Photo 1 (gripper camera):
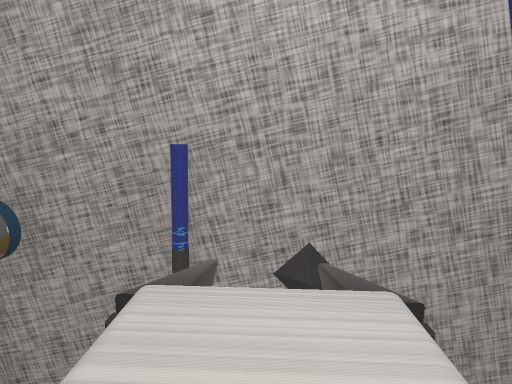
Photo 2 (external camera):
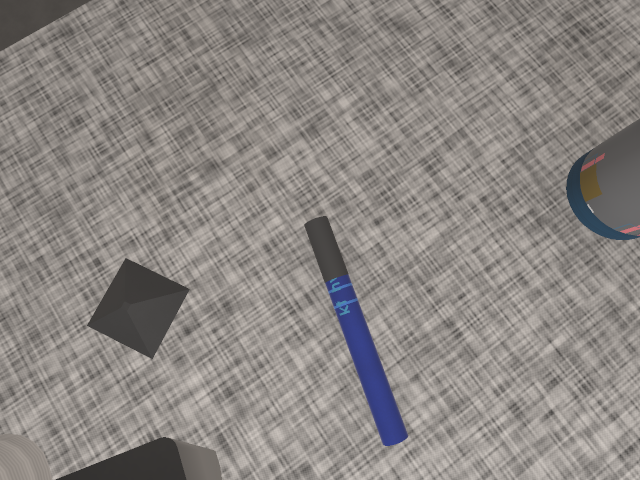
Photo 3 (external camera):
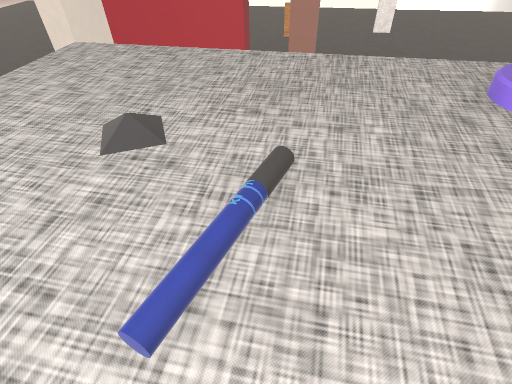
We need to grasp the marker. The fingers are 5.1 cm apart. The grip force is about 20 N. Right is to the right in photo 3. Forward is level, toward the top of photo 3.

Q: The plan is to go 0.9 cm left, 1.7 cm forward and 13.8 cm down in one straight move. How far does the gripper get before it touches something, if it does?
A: All the way
